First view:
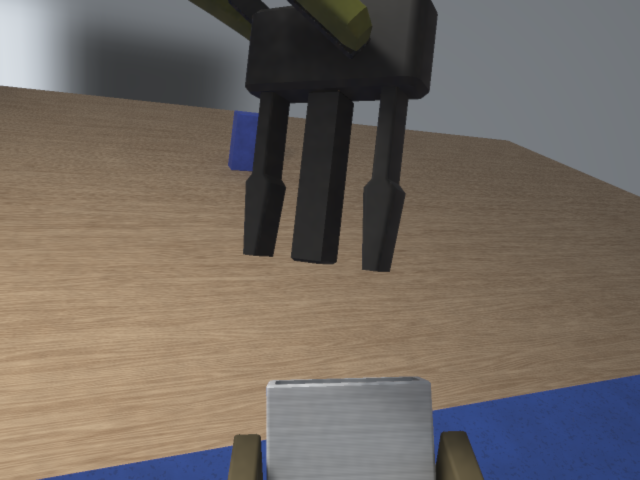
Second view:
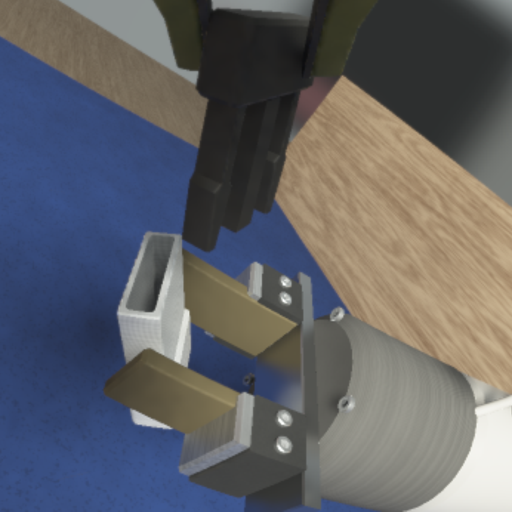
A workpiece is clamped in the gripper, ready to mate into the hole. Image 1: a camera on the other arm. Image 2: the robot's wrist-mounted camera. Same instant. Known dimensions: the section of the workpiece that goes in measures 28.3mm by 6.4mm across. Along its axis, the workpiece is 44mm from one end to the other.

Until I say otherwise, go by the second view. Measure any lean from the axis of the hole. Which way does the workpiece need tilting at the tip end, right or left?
Right
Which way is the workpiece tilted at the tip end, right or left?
Left
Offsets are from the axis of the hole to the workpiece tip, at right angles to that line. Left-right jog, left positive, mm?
17.8 mm
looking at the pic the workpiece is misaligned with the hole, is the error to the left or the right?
to the right
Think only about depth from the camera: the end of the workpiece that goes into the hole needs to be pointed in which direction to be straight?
Away from the camera
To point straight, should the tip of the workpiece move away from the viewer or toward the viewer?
away
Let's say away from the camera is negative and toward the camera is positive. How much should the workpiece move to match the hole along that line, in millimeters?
-10.1 mm
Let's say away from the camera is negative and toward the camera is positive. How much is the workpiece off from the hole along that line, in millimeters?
+10.1 mm
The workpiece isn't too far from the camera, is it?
No, it isn't.
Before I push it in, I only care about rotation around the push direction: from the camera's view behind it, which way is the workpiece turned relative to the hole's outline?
Clockwise
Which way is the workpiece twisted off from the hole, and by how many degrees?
Clockwise, 29°
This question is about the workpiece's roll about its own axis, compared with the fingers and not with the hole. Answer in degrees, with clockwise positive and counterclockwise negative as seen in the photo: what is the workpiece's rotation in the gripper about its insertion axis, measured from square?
+29°
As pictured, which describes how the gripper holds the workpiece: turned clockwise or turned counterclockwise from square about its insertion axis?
It's held turned clockwise from square.
